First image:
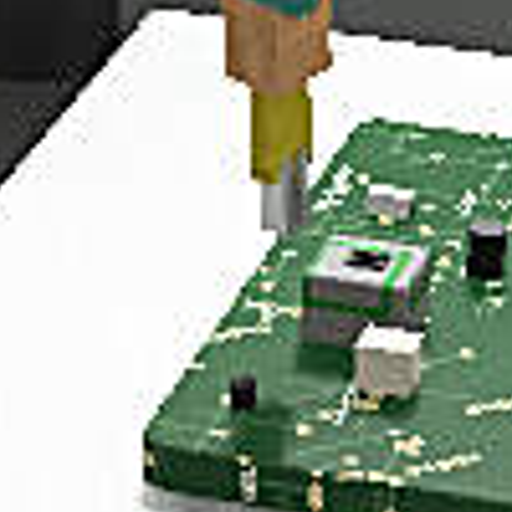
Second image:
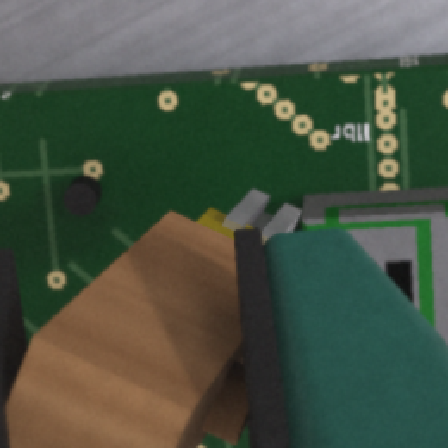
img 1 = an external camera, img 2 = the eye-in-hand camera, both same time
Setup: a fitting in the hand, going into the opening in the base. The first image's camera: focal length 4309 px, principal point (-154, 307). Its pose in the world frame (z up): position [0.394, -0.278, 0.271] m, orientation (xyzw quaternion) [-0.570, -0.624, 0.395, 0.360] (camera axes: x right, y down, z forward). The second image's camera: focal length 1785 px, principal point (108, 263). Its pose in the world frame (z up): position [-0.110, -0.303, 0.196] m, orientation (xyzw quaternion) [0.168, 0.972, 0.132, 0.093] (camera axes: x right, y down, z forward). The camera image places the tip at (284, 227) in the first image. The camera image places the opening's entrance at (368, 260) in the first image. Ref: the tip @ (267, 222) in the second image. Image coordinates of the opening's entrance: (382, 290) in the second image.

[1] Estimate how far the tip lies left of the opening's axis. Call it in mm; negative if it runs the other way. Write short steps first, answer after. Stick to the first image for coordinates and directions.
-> Tip at (284, 227), opening at (368, 260)
Gap along the axis ≈ 7.1 mm
Pushed straight in, it lands at (282, 279)
Its miss has a component of 84.9 px left
Scale that way ≈ 8.12 px/mm
Offset = 84.9 / 8.12 = 10.5 mm
Final answer: 10.5
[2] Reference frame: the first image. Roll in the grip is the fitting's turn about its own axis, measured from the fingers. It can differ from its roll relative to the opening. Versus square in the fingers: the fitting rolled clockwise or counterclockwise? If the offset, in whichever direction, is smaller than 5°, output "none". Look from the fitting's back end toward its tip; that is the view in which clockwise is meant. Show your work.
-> Across its tip, its midline runs from (271, 221) to (298, 232)
Square in the fingers, that would run from (267, 225) to (302, 228)
So it's rolled about 27° clockwise
Final answer: clockwise
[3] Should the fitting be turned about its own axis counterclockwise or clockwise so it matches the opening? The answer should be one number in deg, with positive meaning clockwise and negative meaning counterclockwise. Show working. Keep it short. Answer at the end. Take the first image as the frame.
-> Across its tip, its midline runs from (271, 221) to (298, 232)
Matched to the opening, that would run from (267, 225) to (302, 228)
So it's rolled about 26° clockwise
Final answer: -26
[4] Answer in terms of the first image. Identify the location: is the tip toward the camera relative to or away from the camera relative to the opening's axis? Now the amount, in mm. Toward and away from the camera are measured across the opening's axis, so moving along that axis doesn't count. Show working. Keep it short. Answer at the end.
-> The first image: tip at (284, 227), opening at (368, 260)
The second image: tip at (267, 222), opening at (382, 290)
Let g be the gap along the axis, d the offset away from the first image's camera, and s the offset to the right in the first image
s ≈ -10.5 mm
In the first image it looks 3.6 mm out along the axis: 0.91 g + 0.42 d = 3.6
In the second image it looks -9.2 mm across the axis (right is positive): 0.97 d + 0.26 s = -9.2
Solving: g = 7.0 mm, d = -6.7 mm
Final answer: 6.7 mm toward
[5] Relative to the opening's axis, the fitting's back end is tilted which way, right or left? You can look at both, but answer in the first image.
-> left
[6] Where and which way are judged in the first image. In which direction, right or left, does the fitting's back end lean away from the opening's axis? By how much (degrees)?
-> 4° left
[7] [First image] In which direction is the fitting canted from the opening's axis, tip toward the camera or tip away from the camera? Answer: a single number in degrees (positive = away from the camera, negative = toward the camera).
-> 7
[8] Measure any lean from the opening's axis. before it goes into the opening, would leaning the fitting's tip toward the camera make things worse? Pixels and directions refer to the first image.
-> no
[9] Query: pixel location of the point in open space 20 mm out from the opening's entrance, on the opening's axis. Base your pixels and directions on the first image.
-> (376, 112)
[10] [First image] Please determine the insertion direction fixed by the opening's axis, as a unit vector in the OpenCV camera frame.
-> [0.00, 0.90, 0.43]
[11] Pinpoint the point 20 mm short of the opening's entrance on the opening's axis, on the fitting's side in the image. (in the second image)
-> (384, 369)
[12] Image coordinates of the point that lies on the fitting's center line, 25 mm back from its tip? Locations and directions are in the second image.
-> (198, 304)
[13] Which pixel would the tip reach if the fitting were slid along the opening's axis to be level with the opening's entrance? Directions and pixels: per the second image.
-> (272, 200)
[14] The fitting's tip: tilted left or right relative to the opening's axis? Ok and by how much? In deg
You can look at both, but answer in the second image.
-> 8° right
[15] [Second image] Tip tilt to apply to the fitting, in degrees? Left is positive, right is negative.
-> +8°
